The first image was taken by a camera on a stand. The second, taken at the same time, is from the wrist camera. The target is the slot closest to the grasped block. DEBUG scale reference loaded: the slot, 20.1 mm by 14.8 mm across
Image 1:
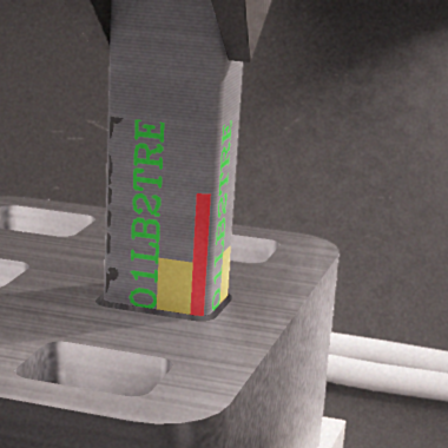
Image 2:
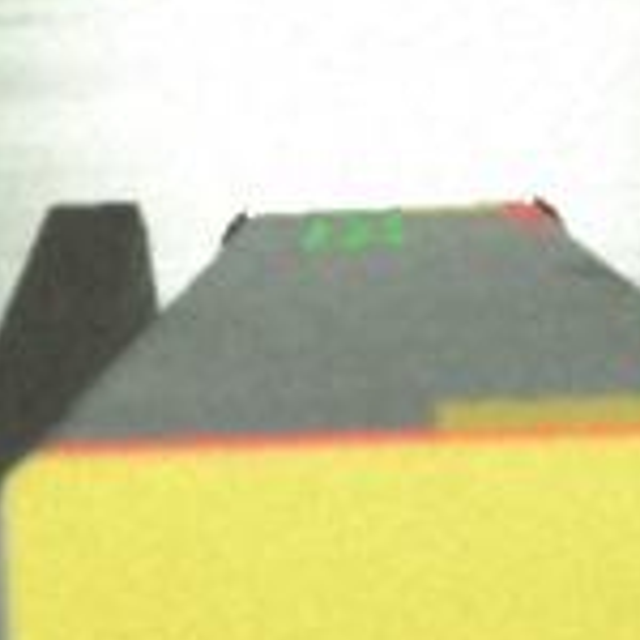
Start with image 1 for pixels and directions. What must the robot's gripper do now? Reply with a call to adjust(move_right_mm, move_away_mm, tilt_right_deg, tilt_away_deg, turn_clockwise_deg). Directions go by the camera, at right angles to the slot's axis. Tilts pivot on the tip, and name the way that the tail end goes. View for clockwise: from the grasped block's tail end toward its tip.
adjust(-0.2, -0.6, 0, 0, 0)
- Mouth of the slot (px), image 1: [164, 299]
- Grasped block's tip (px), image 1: [165, 296]
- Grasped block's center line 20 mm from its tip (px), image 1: [171, 175]
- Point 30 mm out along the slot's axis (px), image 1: [172, 112]
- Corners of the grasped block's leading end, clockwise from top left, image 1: [100, 300], [127, 277], [230, 292], [207, 317]
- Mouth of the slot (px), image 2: [397, 326]
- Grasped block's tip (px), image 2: [397, 316]
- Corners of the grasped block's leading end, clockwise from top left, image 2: [234, 213], [546, 197], [564, 421], [248, 433]
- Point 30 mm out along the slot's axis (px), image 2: [403, 406]
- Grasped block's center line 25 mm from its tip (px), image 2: [402, 374]
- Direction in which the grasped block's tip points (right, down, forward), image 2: [0.13, 0.10, 0.99]
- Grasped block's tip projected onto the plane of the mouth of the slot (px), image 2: [397, 315]
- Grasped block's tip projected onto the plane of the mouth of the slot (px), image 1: [165, 297]
